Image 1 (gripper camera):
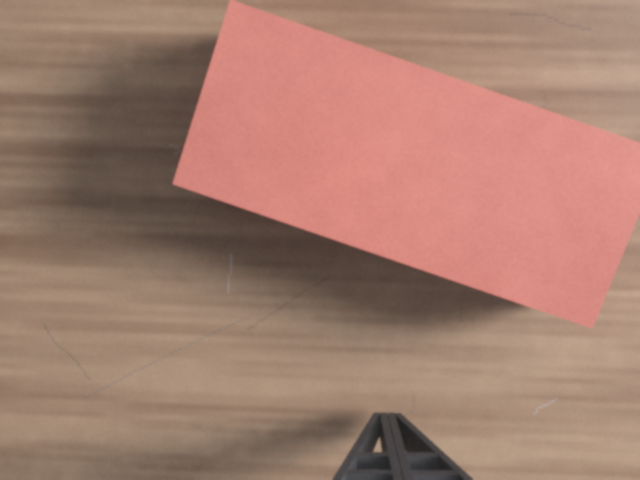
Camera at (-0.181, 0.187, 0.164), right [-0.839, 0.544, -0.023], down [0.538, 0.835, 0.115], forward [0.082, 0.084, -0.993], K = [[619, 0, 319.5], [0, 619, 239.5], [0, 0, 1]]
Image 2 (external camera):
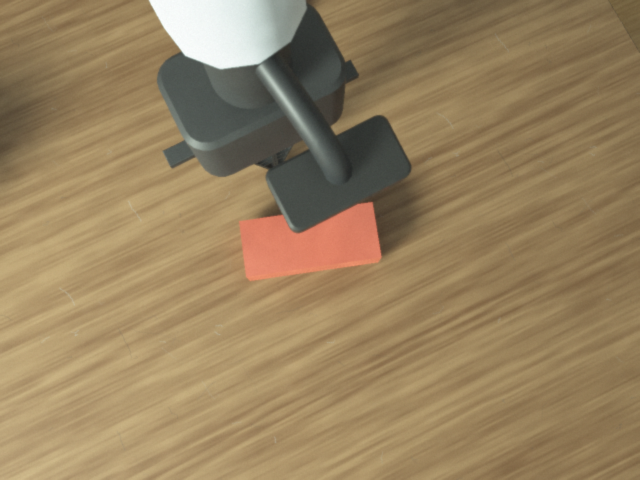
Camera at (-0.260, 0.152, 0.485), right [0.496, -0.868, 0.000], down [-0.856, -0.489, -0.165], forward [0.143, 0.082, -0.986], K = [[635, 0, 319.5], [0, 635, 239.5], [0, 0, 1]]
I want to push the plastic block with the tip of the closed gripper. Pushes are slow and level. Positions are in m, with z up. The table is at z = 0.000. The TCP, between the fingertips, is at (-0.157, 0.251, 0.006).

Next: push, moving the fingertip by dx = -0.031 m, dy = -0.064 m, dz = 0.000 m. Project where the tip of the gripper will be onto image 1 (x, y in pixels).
(355, 156)

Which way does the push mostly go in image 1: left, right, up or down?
up

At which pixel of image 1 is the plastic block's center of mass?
(408, 168)

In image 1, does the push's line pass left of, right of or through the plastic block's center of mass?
Left of it

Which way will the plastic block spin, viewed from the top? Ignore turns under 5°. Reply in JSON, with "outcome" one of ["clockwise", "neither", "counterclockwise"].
{"outcome": "clockwise"}
